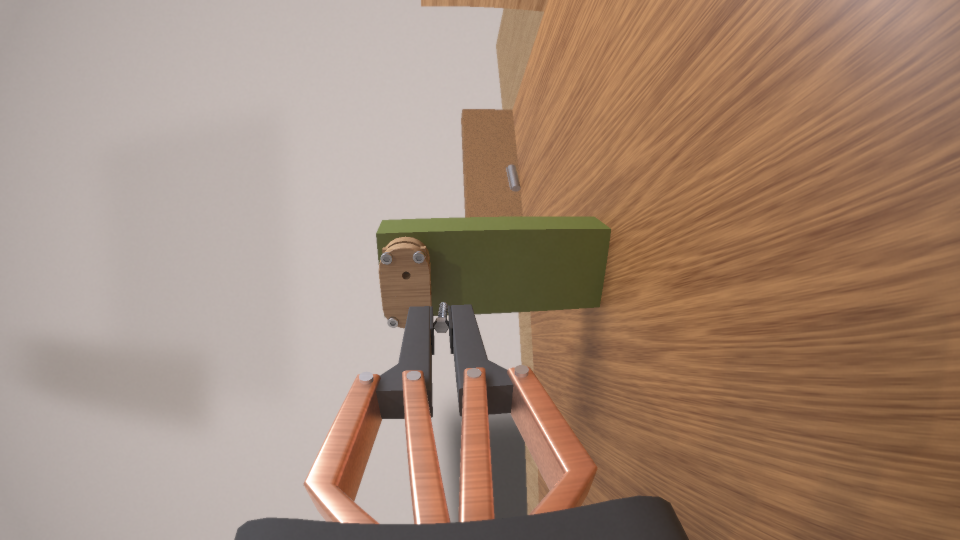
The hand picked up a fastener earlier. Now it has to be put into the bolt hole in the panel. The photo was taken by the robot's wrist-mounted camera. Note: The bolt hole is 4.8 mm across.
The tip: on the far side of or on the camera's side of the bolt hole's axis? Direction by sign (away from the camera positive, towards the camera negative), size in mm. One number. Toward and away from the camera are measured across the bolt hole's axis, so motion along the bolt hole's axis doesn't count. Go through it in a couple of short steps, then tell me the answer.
Tip at [443, 305], bolt hole at [406, 275]
Gap along the axis ≈ 37.9 mm
Pushed straight in, it lands at [441, 272]
Its miss has a component of 5.1 px towards the camera
Scale that way ≈ 1.67 px/mm
Offset = 5.1 / 1.67 = 3.1 mm
Answer: -3.1
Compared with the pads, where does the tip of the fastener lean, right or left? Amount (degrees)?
Right, 5°
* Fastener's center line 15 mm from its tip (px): [441, 322]
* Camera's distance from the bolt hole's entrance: 21.2 cm
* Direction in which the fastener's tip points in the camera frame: [-0.03, -0.41, 0.91]
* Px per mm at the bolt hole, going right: 1.8
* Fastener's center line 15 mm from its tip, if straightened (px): [444, 322]
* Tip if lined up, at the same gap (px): [401, 309]
